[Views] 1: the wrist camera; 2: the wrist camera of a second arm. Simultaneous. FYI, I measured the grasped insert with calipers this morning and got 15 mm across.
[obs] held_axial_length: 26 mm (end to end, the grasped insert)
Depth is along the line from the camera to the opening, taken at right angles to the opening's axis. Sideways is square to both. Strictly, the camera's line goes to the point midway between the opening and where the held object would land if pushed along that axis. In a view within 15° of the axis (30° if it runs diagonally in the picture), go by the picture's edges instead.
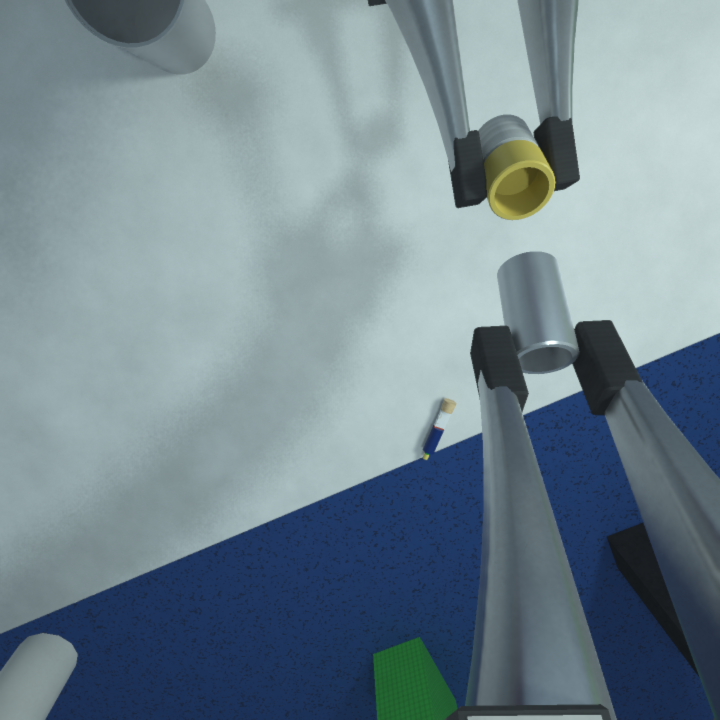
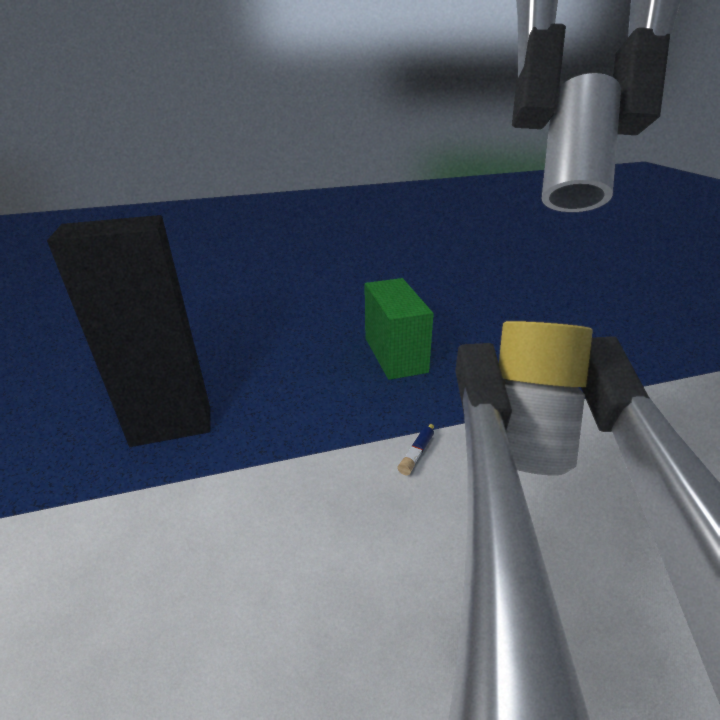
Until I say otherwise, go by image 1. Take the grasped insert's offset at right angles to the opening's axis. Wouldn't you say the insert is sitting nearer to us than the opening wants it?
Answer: No
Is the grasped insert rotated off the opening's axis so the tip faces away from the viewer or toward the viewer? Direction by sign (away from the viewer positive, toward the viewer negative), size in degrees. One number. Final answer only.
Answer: -8.3
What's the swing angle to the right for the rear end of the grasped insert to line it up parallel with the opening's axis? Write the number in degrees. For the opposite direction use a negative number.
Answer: 7.2
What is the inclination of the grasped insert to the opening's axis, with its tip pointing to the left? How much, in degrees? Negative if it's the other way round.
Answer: -7.2
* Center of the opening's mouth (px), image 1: (521, 192)
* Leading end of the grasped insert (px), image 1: (527, 271)
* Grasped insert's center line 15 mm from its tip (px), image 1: (536, 320)
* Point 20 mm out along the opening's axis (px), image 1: (539, 232)
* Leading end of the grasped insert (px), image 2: (576, 196)
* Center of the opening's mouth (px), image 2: (546, 325)
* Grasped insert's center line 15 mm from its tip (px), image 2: (581, 137)
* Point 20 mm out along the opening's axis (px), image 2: (556, 236)
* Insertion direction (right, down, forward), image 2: [-0.09, 0.99, 0.05]
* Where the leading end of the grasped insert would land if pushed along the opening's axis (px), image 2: (561, 327)
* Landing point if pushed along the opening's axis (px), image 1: (502, 206)
